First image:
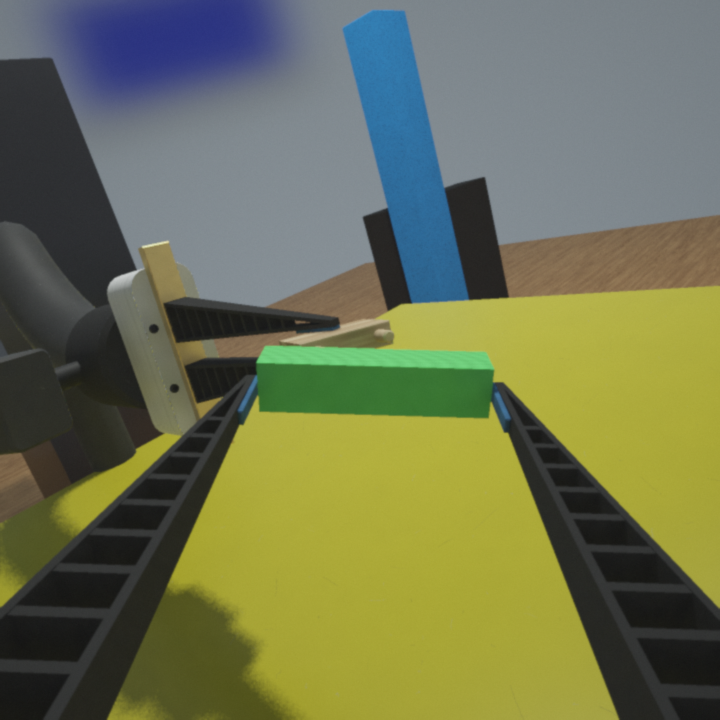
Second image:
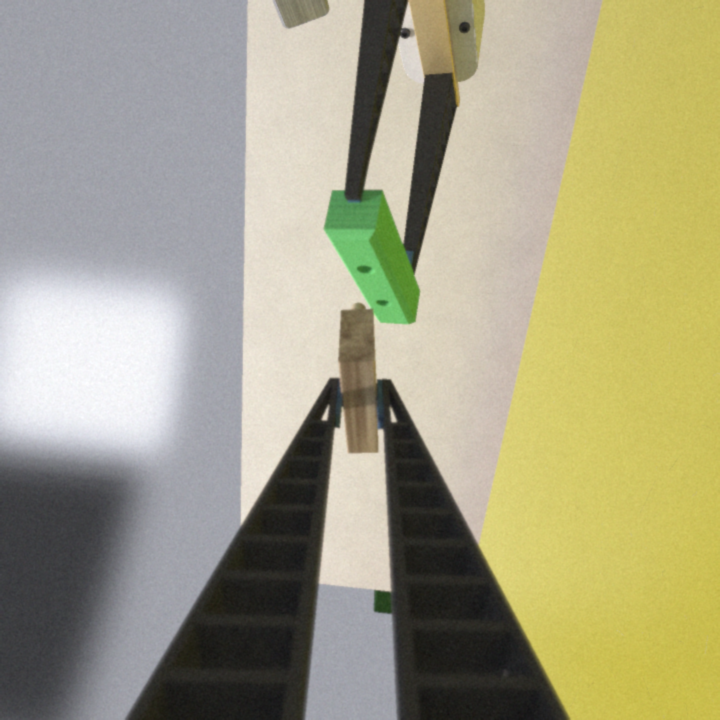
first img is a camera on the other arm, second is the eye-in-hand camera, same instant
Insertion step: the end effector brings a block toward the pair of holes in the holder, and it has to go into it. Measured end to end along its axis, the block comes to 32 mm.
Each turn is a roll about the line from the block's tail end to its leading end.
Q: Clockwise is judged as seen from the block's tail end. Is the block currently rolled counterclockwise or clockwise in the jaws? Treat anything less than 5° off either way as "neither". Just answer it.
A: neither
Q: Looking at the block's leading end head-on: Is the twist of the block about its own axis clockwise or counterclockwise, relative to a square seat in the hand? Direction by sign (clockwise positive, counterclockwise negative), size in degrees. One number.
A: 4
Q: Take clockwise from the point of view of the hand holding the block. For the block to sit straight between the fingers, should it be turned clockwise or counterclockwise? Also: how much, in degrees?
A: 4° clockwise
